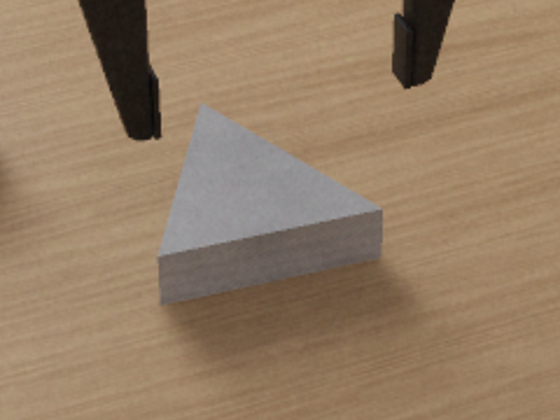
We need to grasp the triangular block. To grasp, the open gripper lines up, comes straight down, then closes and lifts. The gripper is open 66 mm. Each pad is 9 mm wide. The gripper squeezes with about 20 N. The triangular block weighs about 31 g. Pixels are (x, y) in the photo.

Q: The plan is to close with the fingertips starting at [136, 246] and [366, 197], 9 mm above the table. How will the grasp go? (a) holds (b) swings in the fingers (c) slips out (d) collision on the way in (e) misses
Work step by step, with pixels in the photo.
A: Way in: clear.
The fingers overlap it by 8 mm from their tips.
Width at the pads: 51 mm
Once gripped, the pads press on it about 25° from head-on.
Weight: about 31 g
Center of mass: [247, 210], 6 mm horizontally from the middle of where it's gripped
The pads can hold that.
Answer: a
